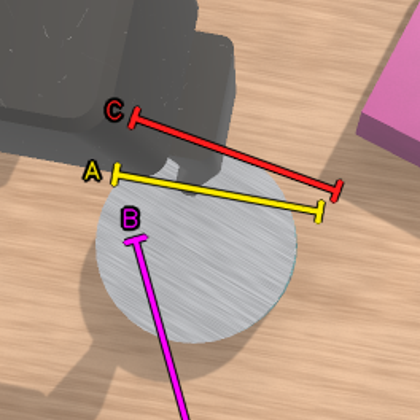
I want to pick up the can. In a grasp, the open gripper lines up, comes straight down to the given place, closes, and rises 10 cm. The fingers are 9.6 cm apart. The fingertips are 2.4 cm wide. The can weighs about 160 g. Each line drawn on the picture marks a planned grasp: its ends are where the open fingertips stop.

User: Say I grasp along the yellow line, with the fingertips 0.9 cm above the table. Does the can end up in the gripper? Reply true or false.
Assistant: true
